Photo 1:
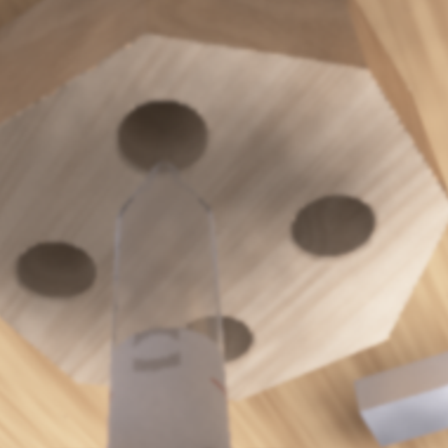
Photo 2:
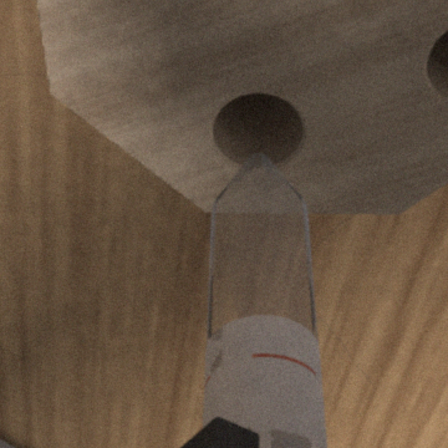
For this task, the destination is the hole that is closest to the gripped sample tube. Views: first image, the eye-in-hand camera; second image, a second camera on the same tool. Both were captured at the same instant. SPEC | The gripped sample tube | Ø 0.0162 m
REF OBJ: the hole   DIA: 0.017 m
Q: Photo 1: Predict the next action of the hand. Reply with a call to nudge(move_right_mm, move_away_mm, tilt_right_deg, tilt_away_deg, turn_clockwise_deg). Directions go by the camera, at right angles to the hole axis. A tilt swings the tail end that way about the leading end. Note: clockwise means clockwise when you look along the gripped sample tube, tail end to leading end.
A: nudge(-0.1, -0.1, 0, 0, 0)
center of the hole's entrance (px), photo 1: (163, 140)
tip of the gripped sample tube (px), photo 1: (164, 170)
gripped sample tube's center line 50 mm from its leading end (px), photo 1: (168, 396)
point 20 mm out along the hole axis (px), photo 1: (164, 210)
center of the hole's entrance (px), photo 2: (257, 133)
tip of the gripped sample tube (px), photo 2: (258, 162)
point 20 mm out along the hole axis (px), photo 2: (259, 202)
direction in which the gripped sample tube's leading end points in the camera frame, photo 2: [0.00, -0.67, 0.74]
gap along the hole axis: 9.0 mm
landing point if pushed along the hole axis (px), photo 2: (257, 132)
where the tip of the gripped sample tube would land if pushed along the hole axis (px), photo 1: (163, 140)
